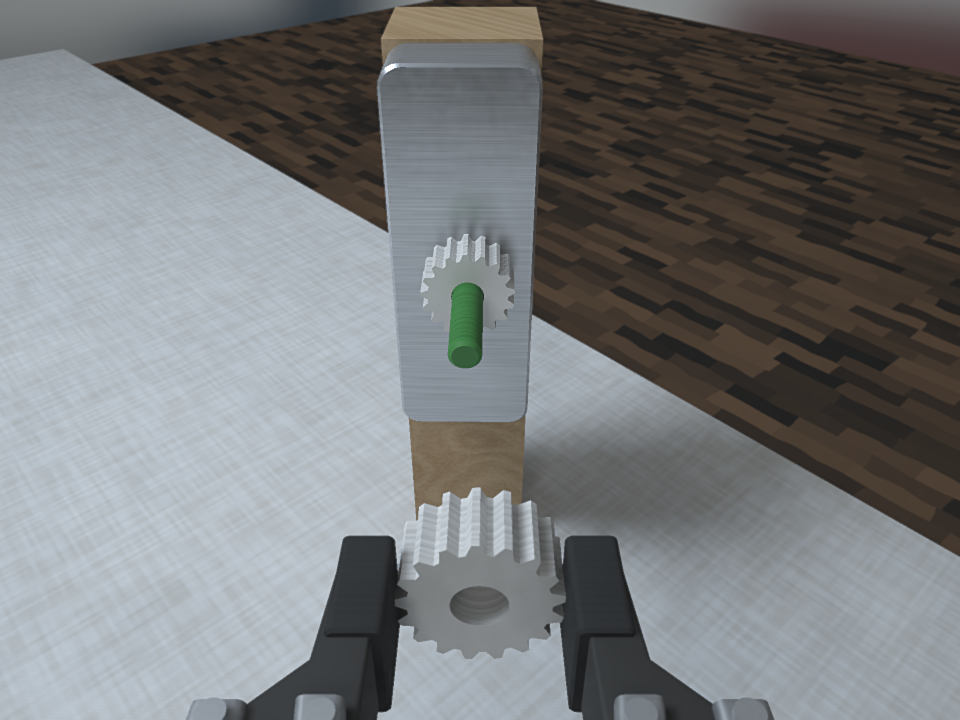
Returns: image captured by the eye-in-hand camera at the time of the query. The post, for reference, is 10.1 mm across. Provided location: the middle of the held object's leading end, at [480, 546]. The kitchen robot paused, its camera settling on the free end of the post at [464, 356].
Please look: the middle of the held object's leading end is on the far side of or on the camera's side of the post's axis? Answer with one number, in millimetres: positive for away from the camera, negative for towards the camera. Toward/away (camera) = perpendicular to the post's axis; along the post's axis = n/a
-14.2
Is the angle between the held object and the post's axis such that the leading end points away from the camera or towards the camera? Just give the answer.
away
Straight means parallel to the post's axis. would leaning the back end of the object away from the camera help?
yes
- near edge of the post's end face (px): [465, 345]
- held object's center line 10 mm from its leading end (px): [479, 588]
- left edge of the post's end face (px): [451, 356]
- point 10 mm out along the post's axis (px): [463, 378]
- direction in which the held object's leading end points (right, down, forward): [0.01, -0.55, 0.83]
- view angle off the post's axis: 36.2°
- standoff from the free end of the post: 80.9 mm
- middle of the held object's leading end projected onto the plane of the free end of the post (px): [483, 316]
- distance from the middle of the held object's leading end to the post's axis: 15.1 mm
